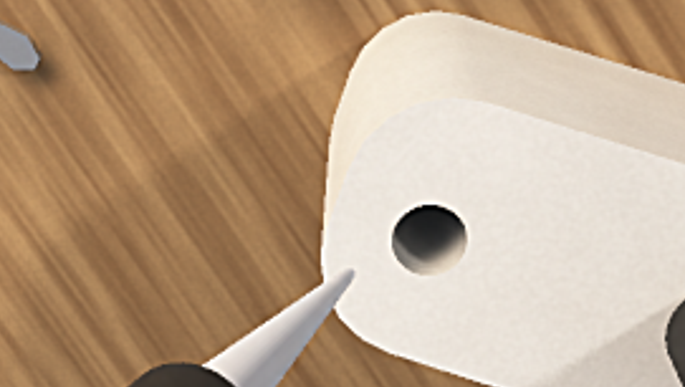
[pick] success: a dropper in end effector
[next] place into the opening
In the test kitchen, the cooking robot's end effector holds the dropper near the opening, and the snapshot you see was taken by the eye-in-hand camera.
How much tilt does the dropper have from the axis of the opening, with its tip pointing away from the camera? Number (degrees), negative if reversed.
3
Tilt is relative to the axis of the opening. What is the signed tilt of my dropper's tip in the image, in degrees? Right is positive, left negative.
14°
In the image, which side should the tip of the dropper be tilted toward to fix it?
Left
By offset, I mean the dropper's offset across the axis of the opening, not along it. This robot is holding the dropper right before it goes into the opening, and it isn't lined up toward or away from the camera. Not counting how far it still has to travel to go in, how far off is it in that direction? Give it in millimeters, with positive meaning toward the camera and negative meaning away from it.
+3 mm
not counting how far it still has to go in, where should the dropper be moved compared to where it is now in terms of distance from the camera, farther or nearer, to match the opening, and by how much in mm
farther, 3 mm
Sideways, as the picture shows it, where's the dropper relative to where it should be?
Too far left
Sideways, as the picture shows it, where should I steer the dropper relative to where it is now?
Further right
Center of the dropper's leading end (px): (348, 274)
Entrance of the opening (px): (429, 240)
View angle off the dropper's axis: 20 degrees
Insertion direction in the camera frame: [0.19, -0.35, 0.92]
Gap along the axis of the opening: 21 mm
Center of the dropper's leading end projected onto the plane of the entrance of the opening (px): (350, 224)
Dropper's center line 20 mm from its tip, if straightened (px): (347, 332)
